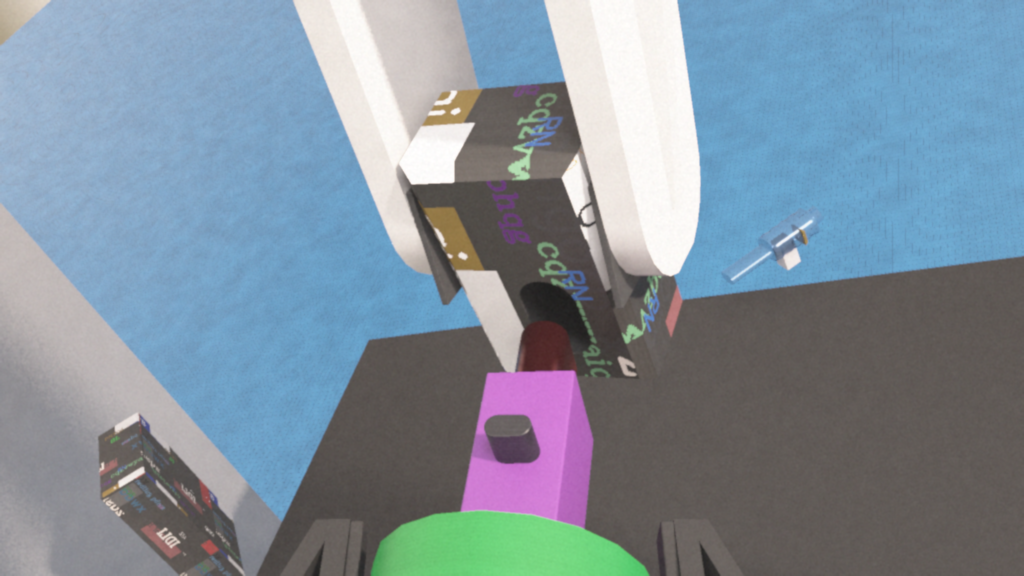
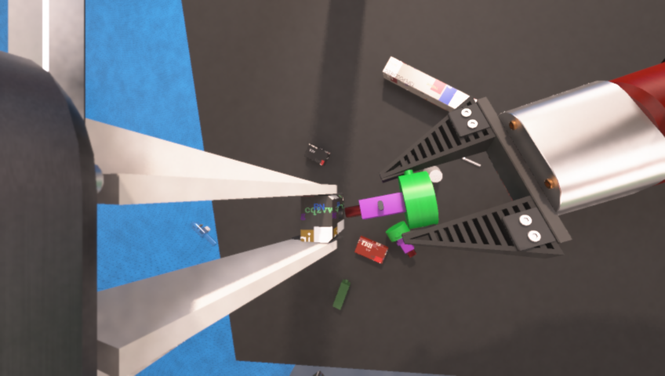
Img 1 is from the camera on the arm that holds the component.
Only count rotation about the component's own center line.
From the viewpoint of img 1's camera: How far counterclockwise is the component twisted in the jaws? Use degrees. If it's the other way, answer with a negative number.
12
